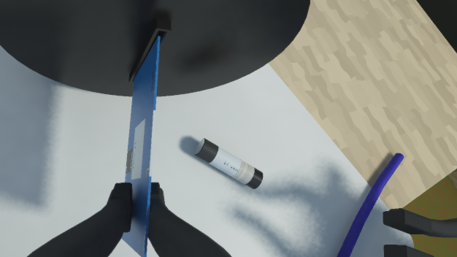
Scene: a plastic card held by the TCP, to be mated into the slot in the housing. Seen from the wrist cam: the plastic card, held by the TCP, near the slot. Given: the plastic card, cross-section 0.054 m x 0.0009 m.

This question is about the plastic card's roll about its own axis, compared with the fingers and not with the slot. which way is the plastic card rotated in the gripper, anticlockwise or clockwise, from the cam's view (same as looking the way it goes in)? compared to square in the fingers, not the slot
clockwise

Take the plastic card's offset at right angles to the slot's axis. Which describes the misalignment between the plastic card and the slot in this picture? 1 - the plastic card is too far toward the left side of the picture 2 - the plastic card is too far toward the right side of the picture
1

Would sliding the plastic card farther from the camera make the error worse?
No

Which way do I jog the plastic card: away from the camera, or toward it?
away

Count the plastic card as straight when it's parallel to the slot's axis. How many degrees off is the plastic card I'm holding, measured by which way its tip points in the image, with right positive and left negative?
4°

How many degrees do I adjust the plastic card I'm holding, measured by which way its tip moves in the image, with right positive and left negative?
-4°

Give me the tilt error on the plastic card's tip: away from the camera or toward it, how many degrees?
Toward the camera, 3°

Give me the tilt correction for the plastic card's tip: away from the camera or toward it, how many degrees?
Away from the camera, 3°

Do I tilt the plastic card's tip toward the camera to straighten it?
No.
